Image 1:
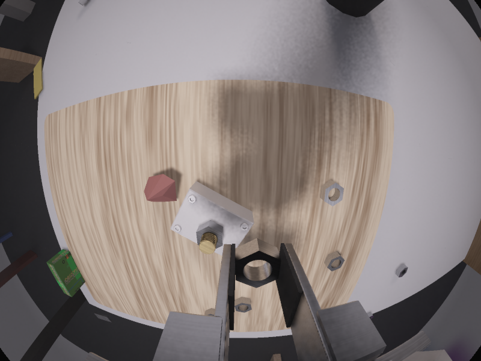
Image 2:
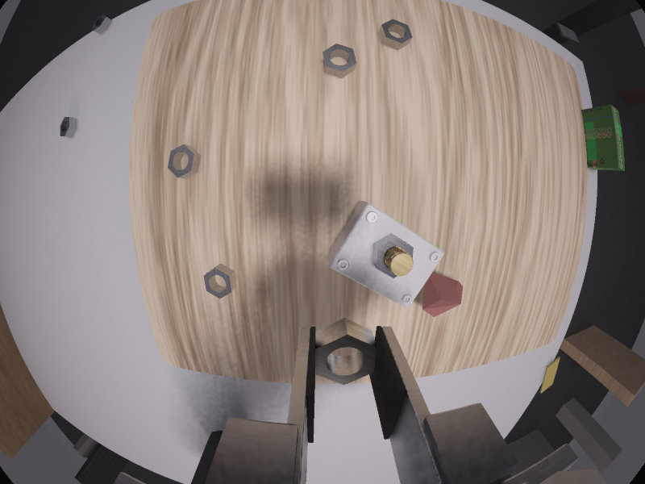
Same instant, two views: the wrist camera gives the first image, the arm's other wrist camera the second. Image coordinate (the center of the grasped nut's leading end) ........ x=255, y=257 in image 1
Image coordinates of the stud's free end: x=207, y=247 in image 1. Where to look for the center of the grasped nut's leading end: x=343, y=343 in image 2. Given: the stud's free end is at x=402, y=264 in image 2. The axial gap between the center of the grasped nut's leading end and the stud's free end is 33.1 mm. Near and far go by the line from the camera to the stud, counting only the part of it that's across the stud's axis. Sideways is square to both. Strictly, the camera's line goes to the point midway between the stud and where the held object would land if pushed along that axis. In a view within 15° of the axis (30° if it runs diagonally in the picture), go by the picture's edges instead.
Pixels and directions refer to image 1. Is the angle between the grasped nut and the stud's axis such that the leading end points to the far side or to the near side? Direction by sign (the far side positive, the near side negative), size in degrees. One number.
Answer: +1
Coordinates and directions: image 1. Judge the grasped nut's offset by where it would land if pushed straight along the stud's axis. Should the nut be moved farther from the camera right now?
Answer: Yes
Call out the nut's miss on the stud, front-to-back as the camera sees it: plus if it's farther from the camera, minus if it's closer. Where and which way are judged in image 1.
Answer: -21.5 mm
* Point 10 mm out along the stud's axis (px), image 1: x=204, y=256
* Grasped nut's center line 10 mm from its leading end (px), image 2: x=345, y=361
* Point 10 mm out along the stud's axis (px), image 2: x=409, y=271
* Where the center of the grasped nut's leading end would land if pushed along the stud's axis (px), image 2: x=337, y=302
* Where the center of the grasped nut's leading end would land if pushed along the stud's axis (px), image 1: x=251, y=225
